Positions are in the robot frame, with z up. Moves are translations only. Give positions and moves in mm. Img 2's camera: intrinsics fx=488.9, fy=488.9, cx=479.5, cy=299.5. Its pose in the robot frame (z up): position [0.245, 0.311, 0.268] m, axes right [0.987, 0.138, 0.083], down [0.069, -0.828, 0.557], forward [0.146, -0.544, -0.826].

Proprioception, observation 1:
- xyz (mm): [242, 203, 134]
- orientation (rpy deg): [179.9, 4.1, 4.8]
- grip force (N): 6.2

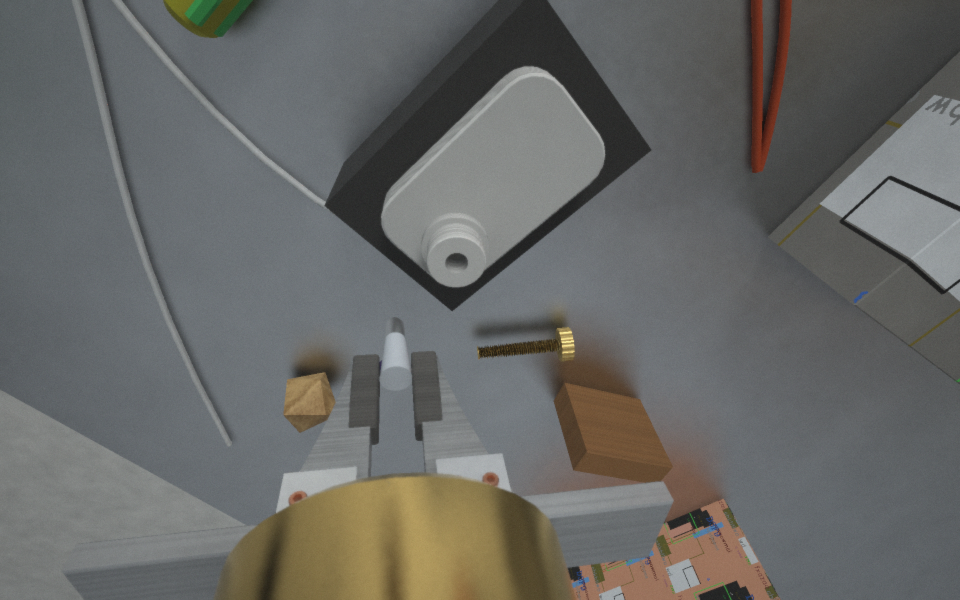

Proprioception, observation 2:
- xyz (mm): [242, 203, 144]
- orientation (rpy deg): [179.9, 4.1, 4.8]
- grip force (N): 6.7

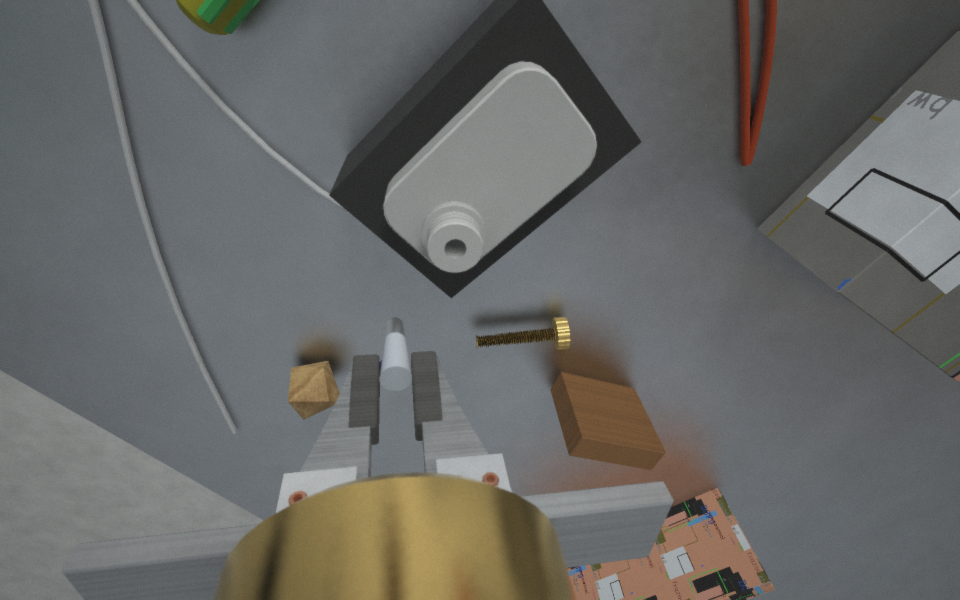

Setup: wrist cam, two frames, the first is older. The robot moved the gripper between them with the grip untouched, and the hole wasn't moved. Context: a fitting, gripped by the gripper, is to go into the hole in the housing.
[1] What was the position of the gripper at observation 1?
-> [242, 203, 134]
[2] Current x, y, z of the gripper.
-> [242, 203, 144]
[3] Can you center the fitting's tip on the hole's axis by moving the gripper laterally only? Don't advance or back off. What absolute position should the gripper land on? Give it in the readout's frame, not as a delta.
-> [262, 229, 144]
